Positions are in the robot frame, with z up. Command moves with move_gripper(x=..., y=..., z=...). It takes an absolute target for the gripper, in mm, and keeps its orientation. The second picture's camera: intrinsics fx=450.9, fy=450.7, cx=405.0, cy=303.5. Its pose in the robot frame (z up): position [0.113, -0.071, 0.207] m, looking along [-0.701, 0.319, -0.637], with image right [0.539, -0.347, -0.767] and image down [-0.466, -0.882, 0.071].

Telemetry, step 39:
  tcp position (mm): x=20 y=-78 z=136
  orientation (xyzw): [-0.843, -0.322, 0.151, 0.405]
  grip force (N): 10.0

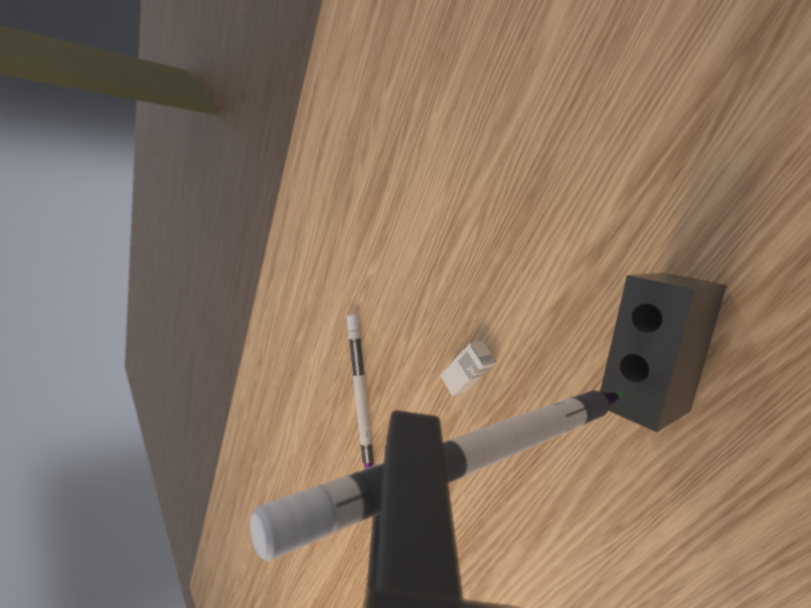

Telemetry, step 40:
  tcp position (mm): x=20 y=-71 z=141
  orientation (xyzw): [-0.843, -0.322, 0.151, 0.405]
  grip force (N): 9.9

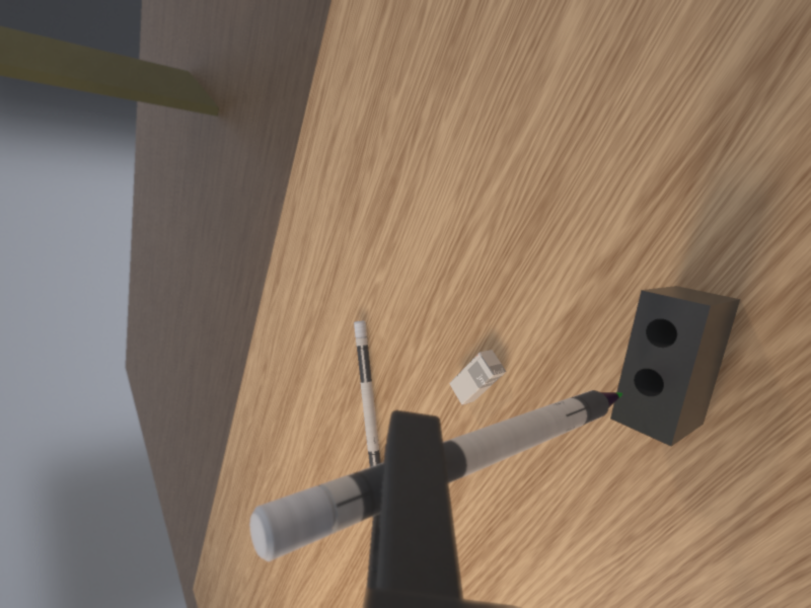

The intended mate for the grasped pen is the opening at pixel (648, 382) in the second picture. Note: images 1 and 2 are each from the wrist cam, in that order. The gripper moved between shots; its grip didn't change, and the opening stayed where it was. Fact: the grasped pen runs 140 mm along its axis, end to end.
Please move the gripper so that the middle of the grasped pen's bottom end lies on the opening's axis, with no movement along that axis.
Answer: move_gripper(x=27, y=-71, z=141)
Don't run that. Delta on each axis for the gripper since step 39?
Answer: x=0 y=7 z=5
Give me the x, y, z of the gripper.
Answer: x=20 y=-71 z=141
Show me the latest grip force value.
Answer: 9.9 N
